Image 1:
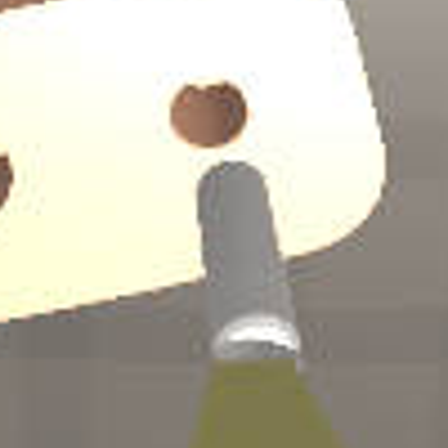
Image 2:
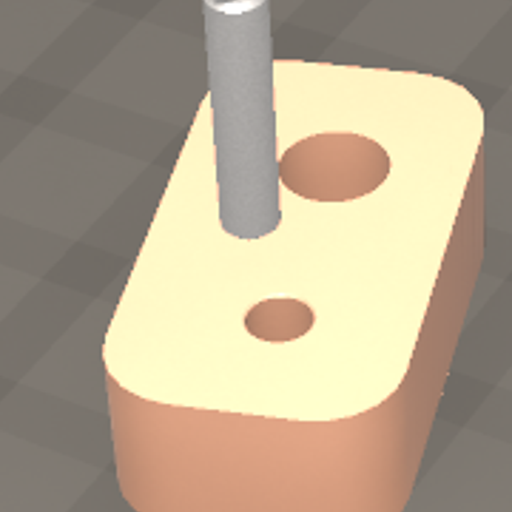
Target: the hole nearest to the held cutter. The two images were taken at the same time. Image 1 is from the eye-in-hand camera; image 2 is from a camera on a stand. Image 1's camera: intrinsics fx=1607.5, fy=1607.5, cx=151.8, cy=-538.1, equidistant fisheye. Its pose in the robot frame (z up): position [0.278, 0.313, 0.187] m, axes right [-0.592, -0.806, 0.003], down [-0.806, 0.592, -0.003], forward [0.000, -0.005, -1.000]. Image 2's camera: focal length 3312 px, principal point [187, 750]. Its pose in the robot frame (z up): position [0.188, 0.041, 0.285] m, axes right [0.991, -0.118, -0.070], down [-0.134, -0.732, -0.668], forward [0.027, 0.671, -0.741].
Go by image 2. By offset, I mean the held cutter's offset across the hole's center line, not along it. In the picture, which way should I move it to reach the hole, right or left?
right

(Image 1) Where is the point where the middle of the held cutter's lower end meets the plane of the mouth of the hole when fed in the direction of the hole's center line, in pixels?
[224, 130]

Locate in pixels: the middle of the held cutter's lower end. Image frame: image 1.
[231, 189]

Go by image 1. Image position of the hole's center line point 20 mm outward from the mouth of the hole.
[216, 191]

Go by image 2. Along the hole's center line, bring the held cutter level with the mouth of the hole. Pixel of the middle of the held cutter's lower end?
[257, 321]

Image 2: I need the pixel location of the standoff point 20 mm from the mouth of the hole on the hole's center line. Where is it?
[270, 187]

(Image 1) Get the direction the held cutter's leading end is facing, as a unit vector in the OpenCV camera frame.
[-0.02, 0.02, 1.00]

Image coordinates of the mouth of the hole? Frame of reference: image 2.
[279, 317]

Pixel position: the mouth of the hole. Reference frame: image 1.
[208, 114]

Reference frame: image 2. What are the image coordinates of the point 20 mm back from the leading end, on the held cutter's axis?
[241, 87]

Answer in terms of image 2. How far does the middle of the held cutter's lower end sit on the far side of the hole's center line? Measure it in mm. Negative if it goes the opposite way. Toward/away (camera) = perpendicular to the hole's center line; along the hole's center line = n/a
-0.4

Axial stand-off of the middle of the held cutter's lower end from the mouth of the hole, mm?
15.2 mm

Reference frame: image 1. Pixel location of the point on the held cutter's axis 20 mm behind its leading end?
[245, 279]

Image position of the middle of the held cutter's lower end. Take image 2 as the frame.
[250, 223]

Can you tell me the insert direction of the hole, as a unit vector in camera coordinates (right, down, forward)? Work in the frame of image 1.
[0.00, 0.00, 1.00]

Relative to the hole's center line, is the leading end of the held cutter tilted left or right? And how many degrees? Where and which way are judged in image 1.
1° left

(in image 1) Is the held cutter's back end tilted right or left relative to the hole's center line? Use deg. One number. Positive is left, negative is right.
-1

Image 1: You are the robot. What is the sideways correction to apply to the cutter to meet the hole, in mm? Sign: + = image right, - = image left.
-1.5 mm
